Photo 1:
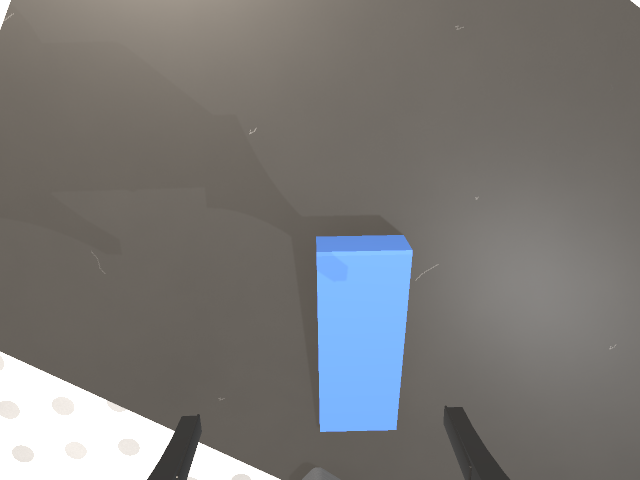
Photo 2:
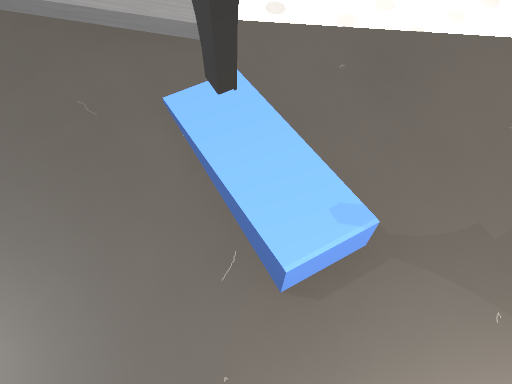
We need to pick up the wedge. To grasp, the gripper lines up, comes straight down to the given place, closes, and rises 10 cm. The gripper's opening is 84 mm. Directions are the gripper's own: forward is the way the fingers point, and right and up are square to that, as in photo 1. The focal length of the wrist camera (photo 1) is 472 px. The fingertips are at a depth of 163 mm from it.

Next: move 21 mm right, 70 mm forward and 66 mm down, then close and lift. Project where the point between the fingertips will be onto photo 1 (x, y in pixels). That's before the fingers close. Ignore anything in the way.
[362, 430]

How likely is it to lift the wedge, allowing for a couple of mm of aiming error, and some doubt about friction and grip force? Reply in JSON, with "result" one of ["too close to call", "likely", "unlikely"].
{"result": "unlikely"}

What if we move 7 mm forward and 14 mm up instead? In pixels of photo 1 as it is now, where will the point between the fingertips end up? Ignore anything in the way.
[321, 373]

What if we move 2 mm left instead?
[317, 418]
